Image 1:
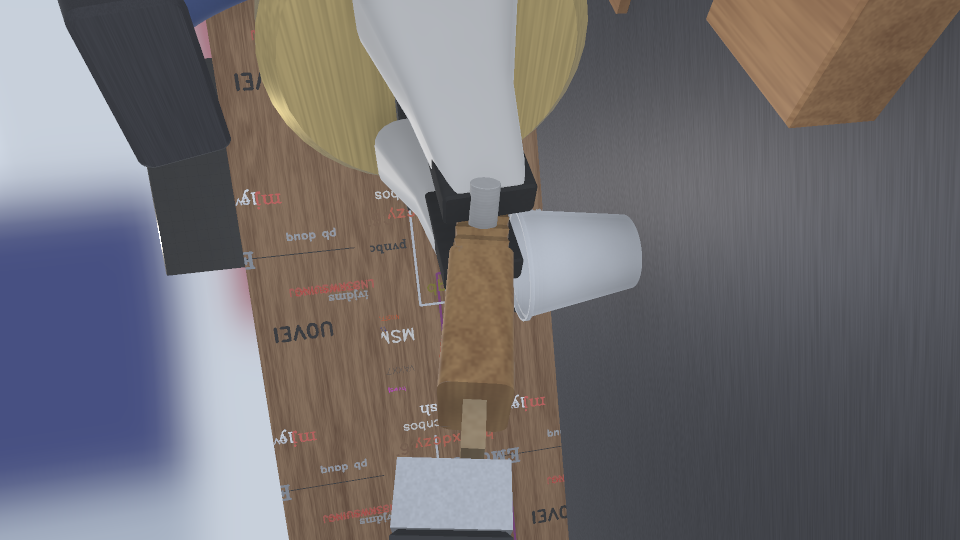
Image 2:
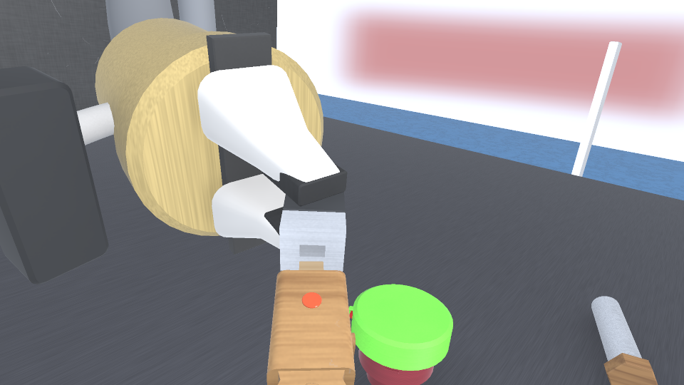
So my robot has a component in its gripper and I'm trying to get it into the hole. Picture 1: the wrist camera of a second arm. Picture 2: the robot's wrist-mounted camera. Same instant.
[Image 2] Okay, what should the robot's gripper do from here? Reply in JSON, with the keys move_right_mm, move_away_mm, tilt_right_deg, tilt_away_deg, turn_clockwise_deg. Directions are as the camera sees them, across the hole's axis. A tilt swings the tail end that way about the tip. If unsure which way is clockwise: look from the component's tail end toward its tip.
{"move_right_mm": 0.1, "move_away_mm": -2.6, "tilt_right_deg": -2, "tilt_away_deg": -1, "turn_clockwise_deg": 0}
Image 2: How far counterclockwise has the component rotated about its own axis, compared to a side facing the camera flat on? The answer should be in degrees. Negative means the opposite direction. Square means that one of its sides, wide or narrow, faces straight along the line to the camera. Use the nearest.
-2
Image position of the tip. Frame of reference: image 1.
[472, 456]
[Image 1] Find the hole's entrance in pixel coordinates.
[453, 478]
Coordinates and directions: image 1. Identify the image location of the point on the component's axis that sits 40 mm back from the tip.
[480, 252]
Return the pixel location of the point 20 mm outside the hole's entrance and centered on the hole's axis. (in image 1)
[458, 354]
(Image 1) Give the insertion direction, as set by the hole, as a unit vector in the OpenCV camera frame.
[-0.01, 0.80, -0.60]
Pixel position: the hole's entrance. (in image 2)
[312, 251]
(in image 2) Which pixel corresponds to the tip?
[311, 265]
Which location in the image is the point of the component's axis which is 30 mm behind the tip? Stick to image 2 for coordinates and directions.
[311, 365]
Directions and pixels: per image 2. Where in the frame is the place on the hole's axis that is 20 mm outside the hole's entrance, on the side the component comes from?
[309, 306]
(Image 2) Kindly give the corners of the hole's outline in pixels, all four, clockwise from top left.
[299, 244], [325, 245], [324, 257], [299, 256]
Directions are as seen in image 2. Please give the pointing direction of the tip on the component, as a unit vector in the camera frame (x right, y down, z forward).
[-0.06, -0.54, 0.84]
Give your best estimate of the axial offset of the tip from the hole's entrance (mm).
3 mm
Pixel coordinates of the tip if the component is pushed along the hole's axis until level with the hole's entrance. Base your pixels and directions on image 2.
[311, 258]
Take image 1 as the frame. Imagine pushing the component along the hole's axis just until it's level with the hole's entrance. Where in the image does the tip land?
[471, 478]
